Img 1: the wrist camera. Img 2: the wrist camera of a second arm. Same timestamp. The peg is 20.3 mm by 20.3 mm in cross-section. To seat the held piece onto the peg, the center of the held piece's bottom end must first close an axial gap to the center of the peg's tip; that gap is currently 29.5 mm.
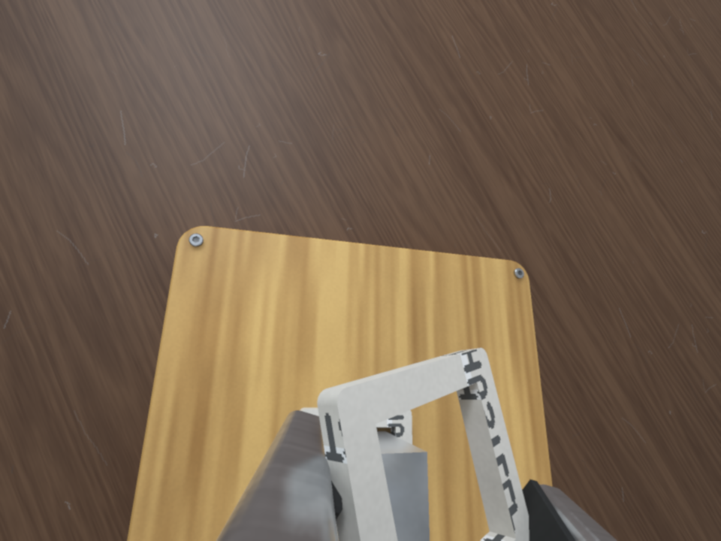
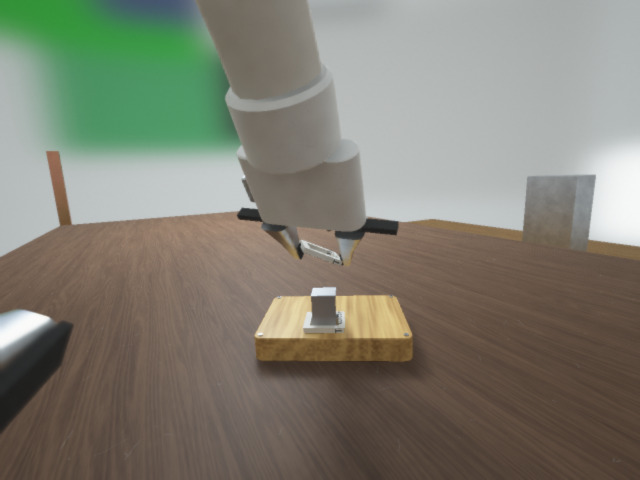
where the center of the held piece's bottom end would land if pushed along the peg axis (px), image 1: [371, 444]
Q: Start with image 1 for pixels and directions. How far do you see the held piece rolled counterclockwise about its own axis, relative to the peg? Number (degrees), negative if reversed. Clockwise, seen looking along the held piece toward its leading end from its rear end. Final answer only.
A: 13
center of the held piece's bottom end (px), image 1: [428, 482]
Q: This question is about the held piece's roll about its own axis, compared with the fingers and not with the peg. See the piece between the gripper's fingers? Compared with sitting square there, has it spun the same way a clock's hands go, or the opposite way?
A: It has spun the opposite way to a clock's hands, by 30°.
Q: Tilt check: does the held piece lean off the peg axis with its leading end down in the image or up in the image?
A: down
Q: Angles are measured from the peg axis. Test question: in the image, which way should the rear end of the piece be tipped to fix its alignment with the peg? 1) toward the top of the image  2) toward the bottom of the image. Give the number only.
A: 2
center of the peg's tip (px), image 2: [323, 291]
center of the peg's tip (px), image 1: [386, 504]
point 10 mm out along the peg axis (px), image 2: [323, 280]
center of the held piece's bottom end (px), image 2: [319, 254]
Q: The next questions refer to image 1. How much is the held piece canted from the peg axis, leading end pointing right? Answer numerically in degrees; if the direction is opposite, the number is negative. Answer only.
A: -24
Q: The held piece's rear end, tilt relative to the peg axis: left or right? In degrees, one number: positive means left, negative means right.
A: -24
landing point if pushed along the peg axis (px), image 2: [320, 287]
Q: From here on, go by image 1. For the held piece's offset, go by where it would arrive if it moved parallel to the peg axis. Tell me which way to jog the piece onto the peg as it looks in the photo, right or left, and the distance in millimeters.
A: Right, 3.5 millimeters
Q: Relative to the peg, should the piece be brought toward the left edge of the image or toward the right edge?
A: It should be brought toward the right edge.
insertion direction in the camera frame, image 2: [0.04, 0.98, 0.20]
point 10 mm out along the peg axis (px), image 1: [403, 522]
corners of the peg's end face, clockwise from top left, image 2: [313, 287], [335, 287], [335, 295], [310, 295]
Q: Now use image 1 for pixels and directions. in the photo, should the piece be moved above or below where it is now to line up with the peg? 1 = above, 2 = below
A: 2
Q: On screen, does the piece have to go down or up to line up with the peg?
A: Down
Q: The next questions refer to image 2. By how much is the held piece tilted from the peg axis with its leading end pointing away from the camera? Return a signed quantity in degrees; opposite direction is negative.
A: -3
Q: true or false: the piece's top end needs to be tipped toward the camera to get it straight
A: true
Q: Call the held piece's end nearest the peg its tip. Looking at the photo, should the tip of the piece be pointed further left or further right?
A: It should be pointed further right.
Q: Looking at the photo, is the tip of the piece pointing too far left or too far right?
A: It's pointing too far left.
